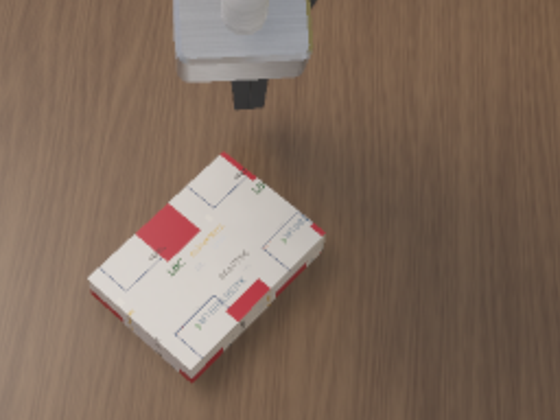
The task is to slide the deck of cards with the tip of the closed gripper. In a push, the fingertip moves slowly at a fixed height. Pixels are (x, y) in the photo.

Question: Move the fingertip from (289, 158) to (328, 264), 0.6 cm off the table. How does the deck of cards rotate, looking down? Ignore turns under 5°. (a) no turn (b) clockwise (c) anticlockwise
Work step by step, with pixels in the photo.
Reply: In the photo, it goes mostly down.
The center of mass is at (208, 263).
The push's line passes right of the center of mass.
Pushing down, right of the center of mass, turns it clockwise.
Answer: b
